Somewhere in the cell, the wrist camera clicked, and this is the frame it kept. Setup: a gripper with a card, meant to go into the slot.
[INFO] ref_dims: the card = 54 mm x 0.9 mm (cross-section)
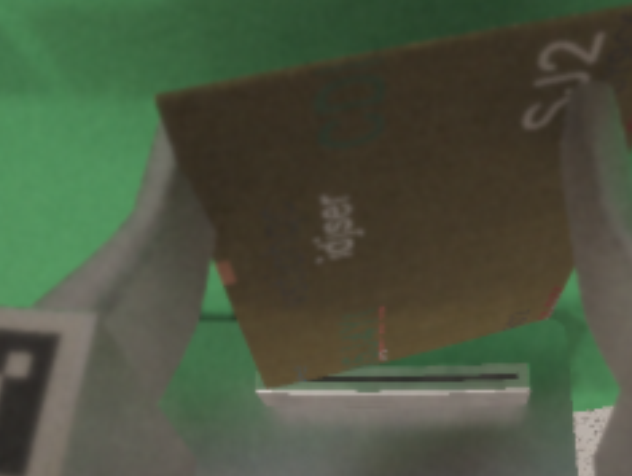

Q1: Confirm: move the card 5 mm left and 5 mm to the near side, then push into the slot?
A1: Not yet. That move goes the wrong way. Tilt the card's rear end 5° left, pivoting on its tip. Roll it 16° clockwise, as seen from its rear end. Move the card 5 mm left and 5 mm to the far side. Then guide it straight in.
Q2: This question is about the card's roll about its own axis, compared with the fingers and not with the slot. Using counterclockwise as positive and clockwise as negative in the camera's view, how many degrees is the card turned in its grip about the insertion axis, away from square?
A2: +16°
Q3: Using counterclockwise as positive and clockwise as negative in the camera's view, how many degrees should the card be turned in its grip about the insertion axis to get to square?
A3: -16°
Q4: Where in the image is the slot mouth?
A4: [391, 379]
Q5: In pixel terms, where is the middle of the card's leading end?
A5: [411, 353]
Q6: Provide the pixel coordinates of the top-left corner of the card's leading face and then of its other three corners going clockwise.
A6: [273, 383], [541, 315], [542, 319], [274, 388]
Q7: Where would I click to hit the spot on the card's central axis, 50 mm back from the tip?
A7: [426, 225]
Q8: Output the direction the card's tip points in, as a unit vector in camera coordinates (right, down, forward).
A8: [-0.07, 0.60, 0.80]
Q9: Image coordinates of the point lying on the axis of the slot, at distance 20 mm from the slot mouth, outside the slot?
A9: [385, 349]
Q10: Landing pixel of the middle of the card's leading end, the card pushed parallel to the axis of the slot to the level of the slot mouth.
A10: [416, 396]
